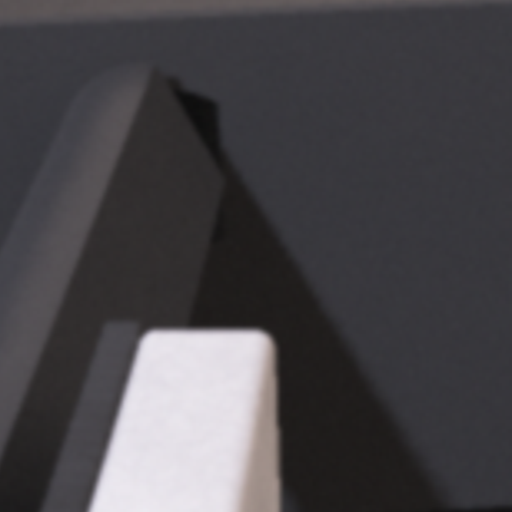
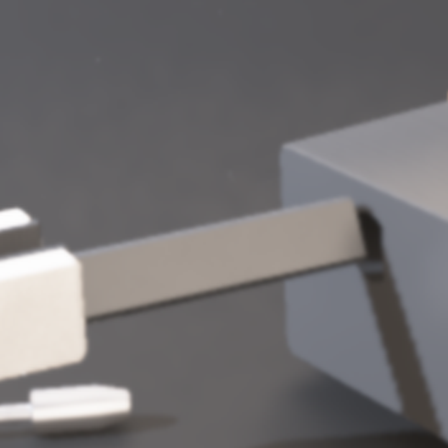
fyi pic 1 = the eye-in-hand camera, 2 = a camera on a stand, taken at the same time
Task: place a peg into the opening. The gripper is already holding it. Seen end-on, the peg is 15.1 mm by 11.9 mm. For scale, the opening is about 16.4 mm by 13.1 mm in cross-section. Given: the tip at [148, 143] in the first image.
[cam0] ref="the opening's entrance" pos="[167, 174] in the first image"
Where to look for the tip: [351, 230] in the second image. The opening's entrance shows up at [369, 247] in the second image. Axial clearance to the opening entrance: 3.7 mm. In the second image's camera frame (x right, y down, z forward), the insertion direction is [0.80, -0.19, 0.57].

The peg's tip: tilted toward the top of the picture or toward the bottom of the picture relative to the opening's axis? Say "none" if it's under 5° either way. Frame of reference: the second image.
none
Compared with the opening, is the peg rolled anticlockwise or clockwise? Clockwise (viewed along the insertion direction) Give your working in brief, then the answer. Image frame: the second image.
Across its tip, its midline runs from [343, 197] to [359, 263]
Matched to the opening, that would run from [350, 198] to [352, 262]
So it's rolled about 28° anticlockwise
Answer: Anticlockwise
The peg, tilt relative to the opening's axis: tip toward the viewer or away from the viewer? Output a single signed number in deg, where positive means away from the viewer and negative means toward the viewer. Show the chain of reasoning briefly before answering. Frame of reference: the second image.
If it were straight, the peg would be seen about 58° from end-on
It's seen about 66° from end-on
Its tail end leans 66 - 58 = 8° away from the viewer, so its tip points toward the viewer
Answer: -8
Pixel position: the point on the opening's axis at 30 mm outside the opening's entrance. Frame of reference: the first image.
[184, 303]
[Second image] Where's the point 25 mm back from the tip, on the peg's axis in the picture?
[248, 252]
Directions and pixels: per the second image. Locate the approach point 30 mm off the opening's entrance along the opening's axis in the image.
[257, 280]
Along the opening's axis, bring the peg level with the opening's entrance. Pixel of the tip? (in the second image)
[364, 226]
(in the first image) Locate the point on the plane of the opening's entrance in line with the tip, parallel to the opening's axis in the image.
[146, 130]
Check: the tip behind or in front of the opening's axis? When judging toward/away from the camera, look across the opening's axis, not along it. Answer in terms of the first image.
In front
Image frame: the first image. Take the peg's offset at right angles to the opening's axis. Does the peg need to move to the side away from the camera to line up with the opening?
Yes
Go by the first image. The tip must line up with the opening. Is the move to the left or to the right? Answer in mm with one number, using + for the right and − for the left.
1.4
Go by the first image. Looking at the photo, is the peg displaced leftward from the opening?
Yes
